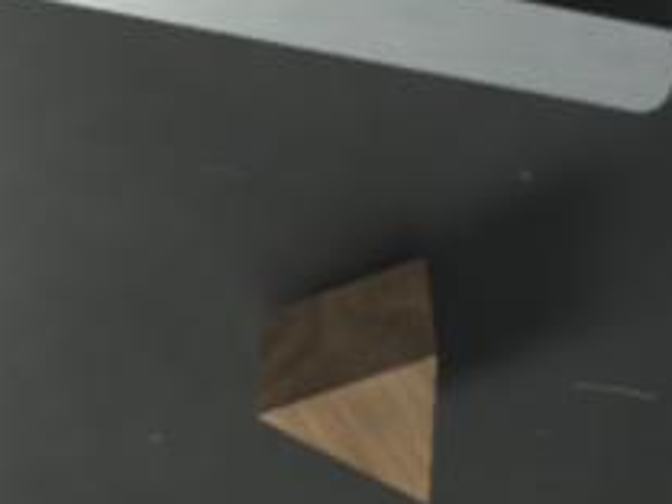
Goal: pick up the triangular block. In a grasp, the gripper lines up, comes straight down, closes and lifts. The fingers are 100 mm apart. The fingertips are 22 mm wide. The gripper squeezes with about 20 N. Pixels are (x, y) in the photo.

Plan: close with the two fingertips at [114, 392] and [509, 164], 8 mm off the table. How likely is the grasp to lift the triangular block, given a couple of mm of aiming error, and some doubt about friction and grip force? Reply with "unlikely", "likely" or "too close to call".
too close to call
